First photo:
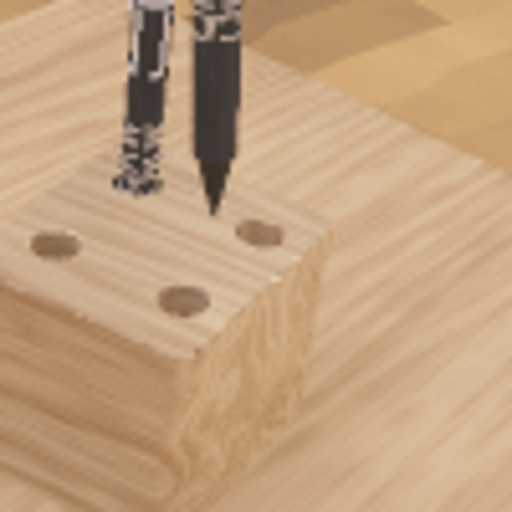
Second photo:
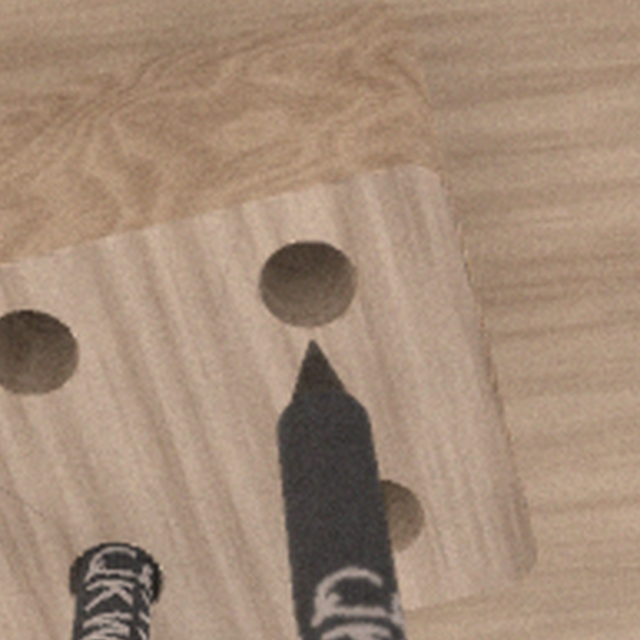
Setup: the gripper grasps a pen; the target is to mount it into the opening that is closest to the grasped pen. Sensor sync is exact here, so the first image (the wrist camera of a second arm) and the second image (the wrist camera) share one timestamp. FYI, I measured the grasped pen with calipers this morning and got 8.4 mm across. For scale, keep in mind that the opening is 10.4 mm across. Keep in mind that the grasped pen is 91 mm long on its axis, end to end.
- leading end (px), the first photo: (213, 217)
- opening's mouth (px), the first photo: (183, 299)
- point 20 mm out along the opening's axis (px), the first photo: (192, 214)
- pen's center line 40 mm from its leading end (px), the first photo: (217, 19)
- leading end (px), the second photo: (312, 343)
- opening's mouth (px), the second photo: (308, 286)
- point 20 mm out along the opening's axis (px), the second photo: (313, 380)
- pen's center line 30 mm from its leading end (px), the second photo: (339, 548)
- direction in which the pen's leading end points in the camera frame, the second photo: [-0.12, -0.53, 0.84]
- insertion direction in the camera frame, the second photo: [-0.08, -0.46, 0.88]
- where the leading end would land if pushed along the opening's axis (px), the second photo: (306, 242)
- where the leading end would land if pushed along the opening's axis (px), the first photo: (202, 312)

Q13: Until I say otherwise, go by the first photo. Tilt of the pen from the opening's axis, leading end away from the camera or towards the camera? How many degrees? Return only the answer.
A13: towards, 1.3°

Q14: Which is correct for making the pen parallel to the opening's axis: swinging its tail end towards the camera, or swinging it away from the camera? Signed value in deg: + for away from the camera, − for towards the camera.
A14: -1.3

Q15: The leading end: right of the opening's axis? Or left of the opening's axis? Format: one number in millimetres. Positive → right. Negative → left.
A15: +4

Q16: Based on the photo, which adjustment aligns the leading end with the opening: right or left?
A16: left

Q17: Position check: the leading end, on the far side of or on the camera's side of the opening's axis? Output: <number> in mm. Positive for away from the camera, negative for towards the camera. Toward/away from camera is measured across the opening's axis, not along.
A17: -3
